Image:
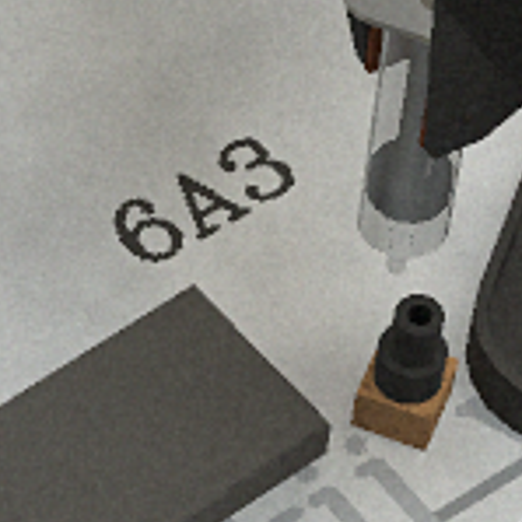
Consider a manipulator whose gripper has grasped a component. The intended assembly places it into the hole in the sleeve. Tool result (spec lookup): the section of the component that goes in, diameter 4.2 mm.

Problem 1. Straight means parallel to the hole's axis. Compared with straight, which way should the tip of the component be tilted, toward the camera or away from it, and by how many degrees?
Away from the camera, 2°
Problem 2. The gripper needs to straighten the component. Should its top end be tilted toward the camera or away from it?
toward
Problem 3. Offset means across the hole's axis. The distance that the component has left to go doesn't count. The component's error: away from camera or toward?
Toward the camera.
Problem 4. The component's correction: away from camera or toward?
Away from the camera.
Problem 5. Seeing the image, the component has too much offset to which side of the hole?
The left
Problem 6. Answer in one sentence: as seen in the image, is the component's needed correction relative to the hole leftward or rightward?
Its needed correction is rightward.
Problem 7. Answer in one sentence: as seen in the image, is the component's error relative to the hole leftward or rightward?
Its error is leftward.
